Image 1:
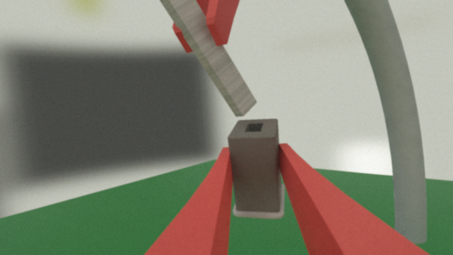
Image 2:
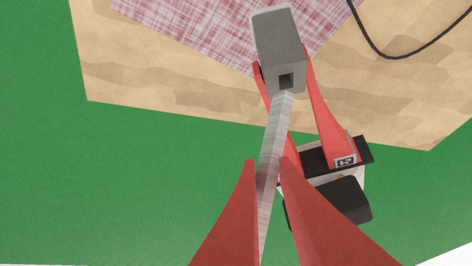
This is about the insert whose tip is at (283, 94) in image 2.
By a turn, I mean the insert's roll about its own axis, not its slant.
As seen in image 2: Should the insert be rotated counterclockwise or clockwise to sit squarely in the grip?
counterclockwise
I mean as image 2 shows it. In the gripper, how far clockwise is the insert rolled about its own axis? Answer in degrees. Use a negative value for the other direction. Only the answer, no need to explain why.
31
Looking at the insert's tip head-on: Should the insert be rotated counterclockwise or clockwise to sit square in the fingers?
clockwise
